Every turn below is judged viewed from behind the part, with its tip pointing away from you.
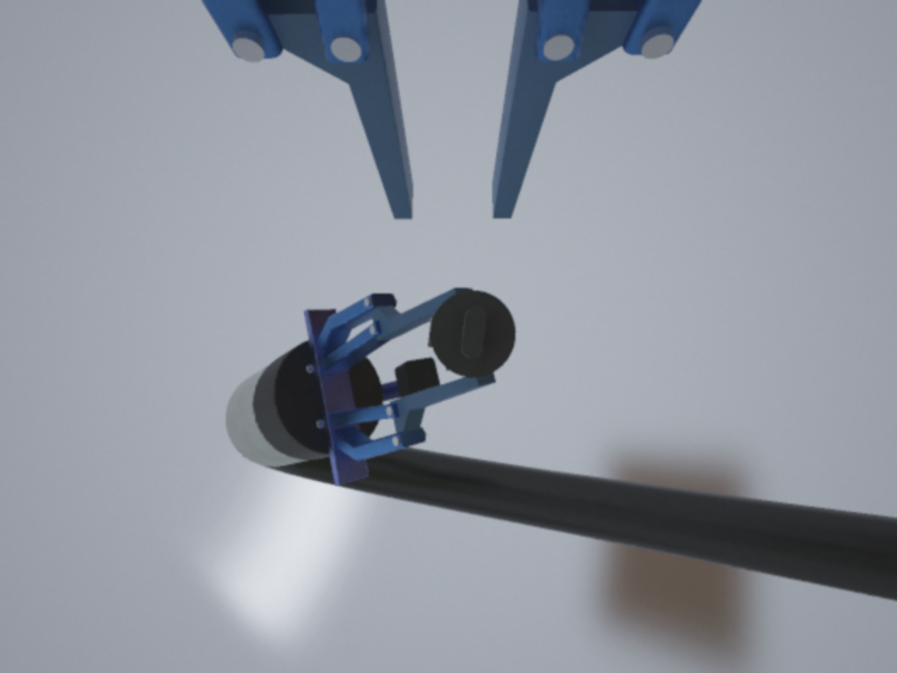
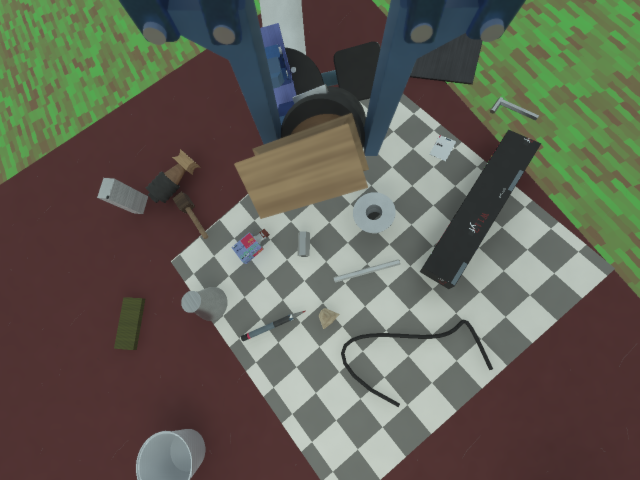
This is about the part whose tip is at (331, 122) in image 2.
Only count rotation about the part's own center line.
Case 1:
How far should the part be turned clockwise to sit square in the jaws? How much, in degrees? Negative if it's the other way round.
19.9
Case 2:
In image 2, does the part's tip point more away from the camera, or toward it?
away
